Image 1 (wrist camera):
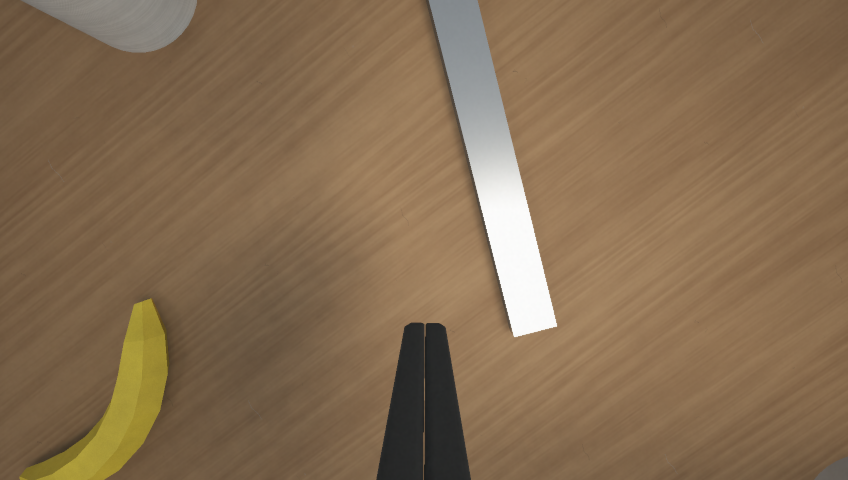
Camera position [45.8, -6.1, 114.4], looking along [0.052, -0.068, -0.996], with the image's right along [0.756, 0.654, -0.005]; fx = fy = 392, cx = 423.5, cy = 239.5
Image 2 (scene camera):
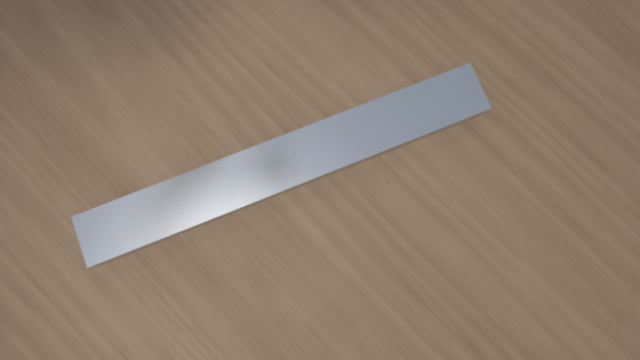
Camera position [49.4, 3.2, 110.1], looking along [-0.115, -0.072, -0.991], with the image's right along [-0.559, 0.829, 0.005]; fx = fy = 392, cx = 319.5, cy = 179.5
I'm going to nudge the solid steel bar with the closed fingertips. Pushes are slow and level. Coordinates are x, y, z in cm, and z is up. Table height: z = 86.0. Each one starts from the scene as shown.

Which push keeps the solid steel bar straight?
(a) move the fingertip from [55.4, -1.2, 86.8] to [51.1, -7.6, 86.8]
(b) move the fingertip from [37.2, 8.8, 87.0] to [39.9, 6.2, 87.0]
(b)

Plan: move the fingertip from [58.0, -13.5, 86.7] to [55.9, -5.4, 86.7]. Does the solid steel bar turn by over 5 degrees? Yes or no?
Yes

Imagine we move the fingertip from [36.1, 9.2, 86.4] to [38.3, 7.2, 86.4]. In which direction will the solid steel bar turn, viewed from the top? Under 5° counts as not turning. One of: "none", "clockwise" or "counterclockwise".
none
